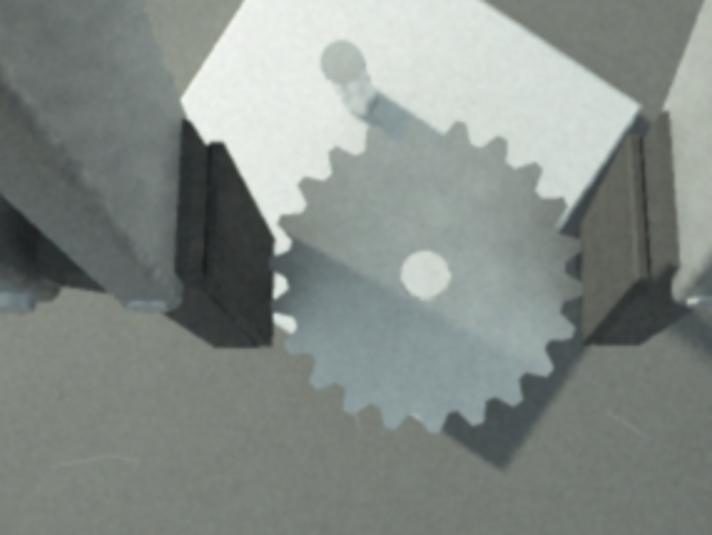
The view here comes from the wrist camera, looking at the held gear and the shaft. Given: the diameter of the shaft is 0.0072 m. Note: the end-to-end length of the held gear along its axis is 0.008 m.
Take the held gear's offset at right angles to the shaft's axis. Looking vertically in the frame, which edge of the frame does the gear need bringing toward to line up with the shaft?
The top edge

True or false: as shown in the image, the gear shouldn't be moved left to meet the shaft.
False
